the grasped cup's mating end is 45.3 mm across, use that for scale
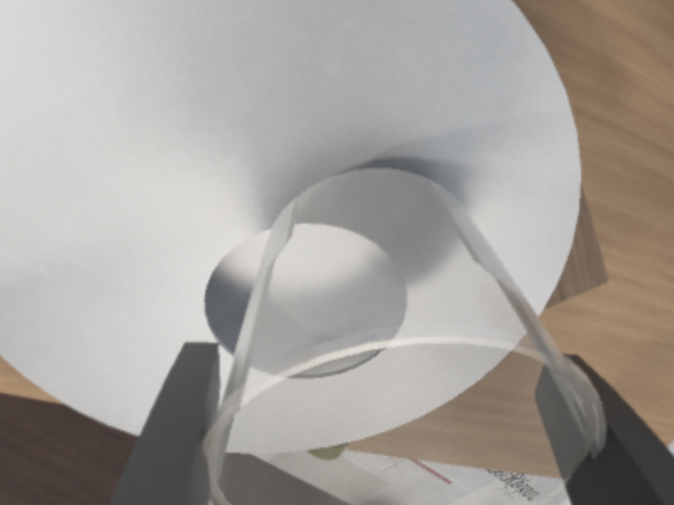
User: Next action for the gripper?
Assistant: Move the grasped cup 15.9 mm left and 18.3 mm to the far side. Then push it straight in.
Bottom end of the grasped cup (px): [372, 263]
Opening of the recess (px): [305, 309]
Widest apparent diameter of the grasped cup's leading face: 214 px
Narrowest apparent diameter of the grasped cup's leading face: 169 px
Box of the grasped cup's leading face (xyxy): [264, 168, 477, 339]
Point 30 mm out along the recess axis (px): [309, 406]
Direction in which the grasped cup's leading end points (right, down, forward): [0.01, -0.74, 0.67]
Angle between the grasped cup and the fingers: 12°
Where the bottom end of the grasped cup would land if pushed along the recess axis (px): [368, 240]
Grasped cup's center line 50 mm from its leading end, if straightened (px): [405, 463]
